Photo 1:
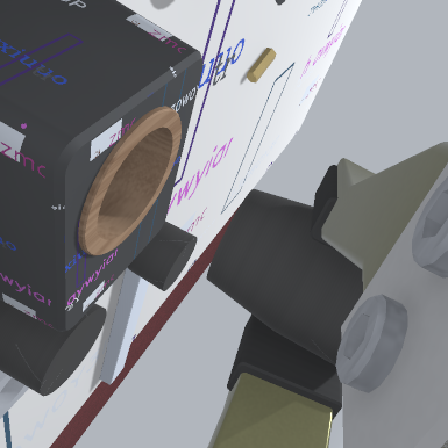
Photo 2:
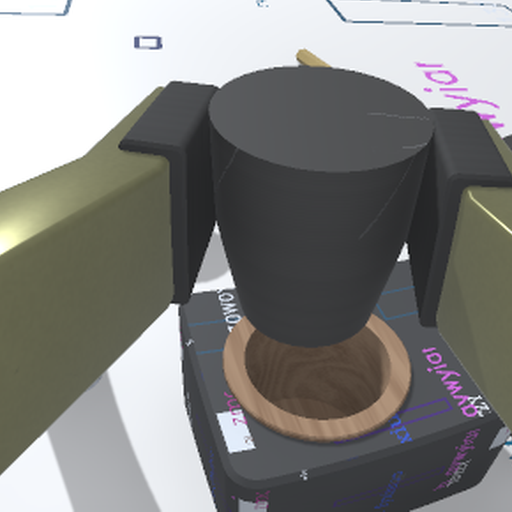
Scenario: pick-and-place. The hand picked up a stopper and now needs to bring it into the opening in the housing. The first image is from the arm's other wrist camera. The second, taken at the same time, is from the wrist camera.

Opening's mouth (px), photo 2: (318, 360)
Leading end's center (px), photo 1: (231, 234)
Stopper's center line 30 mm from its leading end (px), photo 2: (317, 165)
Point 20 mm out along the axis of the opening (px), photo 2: (328, 301)
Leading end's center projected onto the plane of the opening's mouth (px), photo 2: (294, 383)
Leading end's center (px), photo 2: (306, 298)
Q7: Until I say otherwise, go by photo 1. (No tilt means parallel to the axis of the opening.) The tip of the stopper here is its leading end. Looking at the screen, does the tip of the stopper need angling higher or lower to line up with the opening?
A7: Higher
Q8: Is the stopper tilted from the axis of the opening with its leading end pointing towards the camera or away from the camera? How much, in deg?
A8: Away, 0.1°
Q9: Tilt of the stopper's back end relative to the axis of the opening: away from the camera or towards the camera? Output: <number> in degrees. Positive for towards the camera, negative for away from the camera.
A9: 0.1
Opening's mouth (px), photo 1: (137, 185)
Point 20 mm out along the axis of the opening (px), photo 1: (205, 225)
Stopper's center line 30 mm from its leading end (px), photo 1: (340, 290)
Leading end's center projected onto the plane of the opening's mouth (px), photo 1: (129, 175)
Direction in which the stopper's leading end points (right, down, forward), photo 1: [-0.89, -0.46, -0.08]
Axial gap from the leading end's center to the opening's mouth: 27.8 mm
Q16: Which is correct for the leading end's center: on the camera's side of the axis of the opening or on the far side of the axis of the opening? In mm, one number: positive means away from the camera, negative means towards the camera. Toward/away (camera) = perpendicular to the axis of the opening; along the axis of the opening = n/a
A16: -8.8
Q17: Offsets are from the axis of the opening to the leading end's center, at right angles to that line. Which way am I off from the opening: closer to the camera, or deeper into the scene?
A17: Closer to the camera.
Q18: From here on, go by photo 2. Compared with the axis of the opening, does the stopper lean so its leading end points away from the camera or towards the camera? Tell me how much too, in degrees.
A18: Towards, 1.0°
